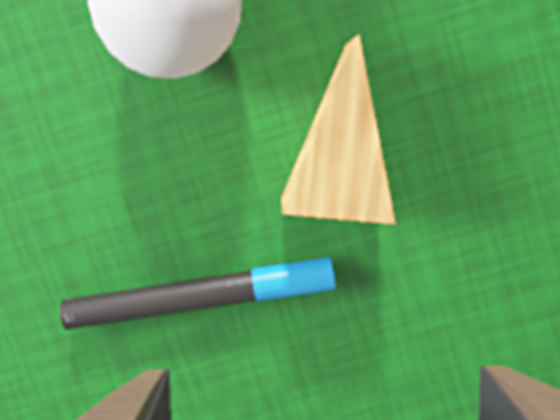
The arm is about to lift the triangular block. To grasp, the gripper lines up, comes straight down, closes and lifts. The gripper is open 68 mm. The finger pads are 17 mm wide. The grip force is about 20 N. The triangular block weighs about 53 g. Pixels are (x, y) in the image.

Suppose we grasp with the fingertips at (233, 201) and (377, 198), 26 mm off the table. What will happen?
A finger hits the triangular block on the way in.
